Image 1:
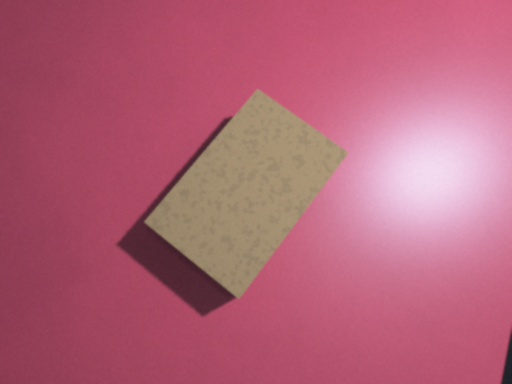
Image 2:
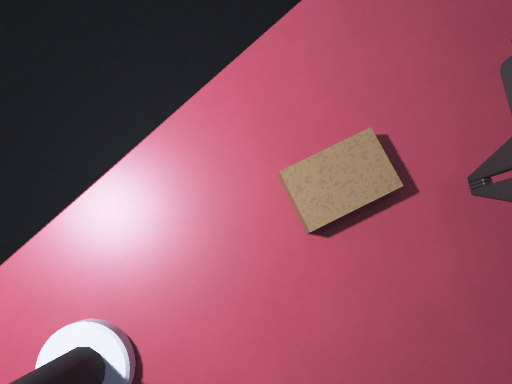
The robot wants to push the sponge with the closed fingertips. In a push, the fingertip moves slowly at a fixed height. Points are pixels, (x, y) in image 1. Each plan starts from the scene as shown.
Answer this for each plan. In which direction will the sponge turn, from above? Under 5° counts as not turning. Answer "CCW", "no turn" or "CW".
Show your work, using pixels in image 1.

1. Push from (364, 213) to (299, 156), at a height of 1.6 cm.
Center of mass: (249, 192)
Looking along the push, its line passes 3.7 cm right of the center of mass.
Pushing on the right turns it counterclockwise.
Answer: CCW

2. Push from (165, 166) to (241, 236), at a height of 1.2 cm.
Center of mass: (249, 192)
Looking along the push, its line passes 2.3 cm right of the center of mass.
Pushing on the right turns it counterclockwise.
Answer: CCW

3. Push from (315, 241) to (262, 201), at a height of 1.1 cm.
Center of mass: (249, 192)
Looking along the push, its line passes 0.1 cm right of the center of mass.
That leaves almost no lever to turn it.
Answer: no turn
